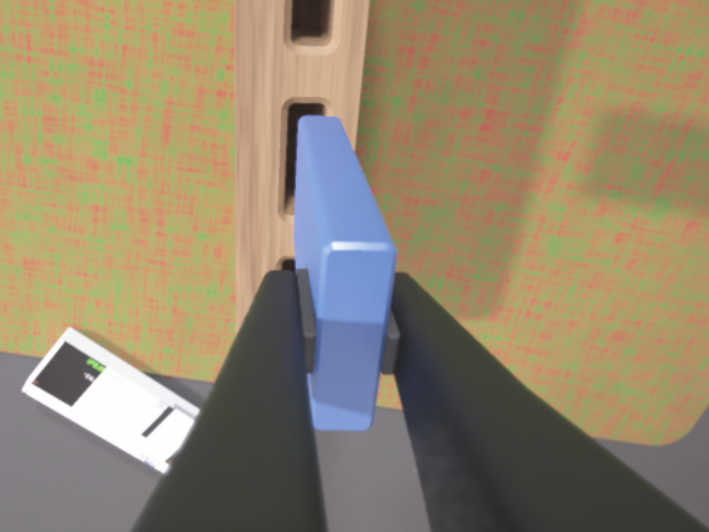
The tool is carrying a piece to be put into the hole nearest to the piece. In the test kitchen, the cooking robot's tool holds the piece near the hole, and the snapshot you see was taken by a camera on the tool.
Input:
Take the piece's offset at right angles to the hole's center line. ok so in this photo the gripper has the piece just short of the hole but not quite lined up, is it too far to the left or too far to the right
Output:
too far to the right

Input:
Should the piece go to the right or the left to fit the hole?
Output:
It should go to the left.

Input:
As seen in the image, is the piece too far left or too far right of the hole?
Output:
Too far right

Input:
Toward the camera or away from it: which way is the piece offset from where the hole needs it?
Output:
Toward

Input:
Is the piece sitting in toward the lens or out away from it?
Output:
in

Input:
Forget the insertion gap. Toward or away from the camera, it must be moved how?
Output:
Away from the camera
